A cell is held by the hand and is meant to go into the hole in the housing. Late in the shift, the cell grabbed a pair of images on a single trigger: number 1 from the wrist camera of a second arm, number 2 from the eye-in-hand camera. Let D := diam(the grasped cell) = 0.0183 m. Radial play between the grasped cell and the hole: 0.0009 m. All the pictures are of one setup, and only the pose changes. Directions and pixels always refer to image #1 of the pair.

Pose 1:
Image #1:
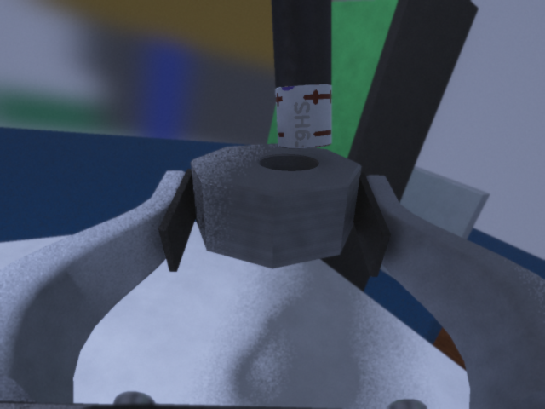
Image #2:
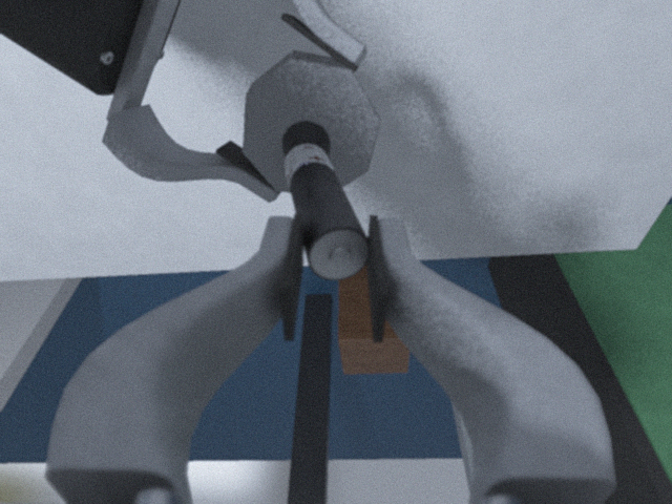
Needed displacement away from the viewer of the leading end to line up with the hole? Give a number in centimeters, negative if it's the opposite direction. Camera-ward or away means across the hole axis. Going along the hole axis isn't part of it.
-0.4
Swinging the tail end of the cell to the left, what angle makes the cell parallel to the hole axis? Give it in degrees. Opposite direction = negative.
-5
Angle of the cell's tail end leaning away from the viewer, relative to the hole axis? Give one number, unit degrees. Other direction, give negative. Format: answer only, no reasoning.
+6
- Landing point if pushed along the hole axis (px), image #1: [303, 159]
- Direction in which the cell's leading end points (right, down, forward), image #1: [0.05, 0.96, 0.29]
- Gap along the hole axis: 0.5 cm

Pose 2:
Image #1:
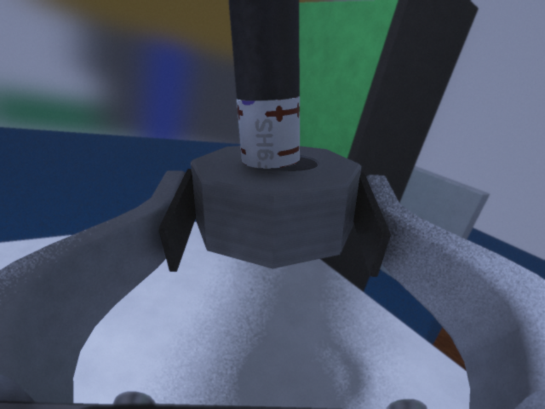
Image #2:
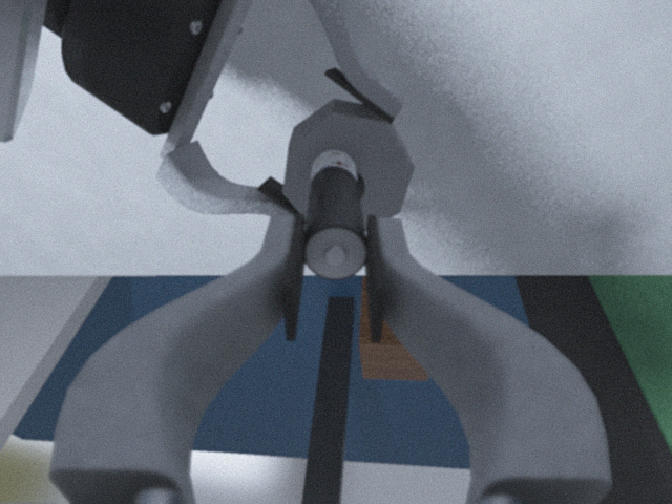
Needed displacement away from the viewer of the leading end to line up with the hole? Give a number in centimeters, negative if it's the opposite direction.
+0.8
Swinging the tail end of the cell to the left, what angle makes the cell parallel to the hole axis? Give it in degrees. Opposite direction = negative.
-3
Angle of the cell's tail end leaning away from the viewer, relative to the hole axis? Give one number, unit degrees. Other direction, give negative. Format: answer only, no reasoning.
-1
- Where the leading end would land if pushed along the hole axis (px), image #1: [270, 168]
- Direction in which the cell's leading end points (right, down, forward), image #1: [0.04, 0.91, 0.41]
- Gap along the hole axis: 0.3 cm
